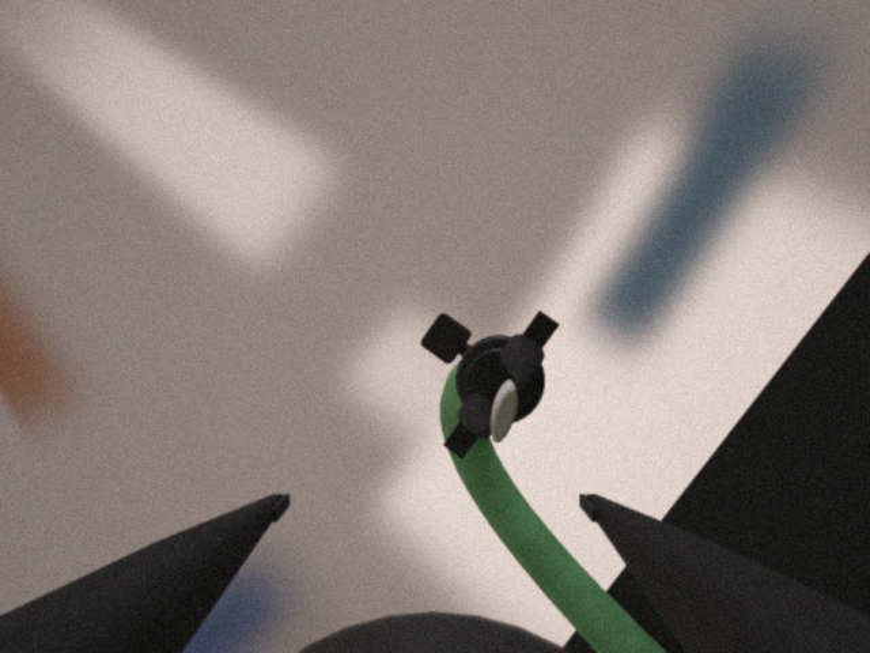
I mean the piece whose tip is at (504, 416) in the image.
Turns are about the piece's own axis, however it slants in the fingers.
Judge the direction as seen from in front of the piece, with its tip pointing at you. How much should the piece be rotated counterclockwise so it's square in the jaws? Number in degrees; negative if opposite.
-18

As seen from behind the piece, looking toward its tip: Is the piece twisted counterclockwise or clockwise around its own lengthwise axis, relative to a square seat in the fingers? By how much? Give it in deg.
18° clockwise

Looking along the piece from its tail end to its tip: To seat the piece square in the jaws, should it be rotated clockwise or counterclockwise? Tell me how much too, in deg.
18° counterclockwise

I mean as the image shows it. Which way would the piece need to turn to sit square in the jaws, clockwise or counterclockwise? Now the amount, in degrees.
18° clockwise
